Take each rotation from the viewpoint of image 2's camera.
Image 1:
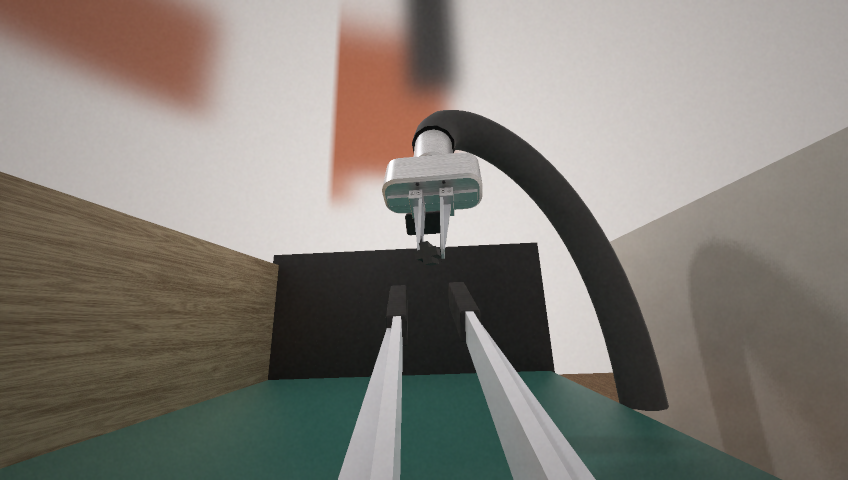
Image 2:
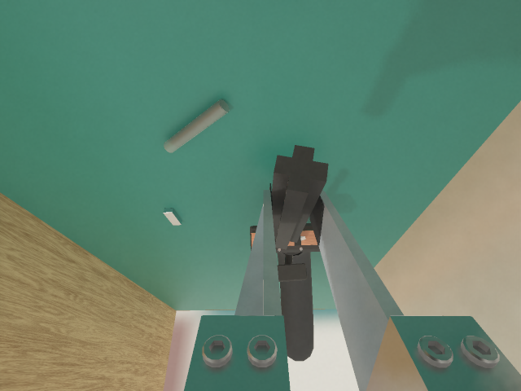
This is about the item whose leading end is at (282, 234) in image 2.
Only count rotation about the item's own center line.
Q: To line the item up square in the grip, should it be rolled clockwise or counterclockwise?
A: counterclockwise
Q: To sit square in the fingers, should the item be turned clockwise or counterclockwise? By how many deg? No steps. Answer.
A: 11.1° counterclockwise
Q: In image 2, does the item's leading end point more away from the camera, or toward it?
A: away
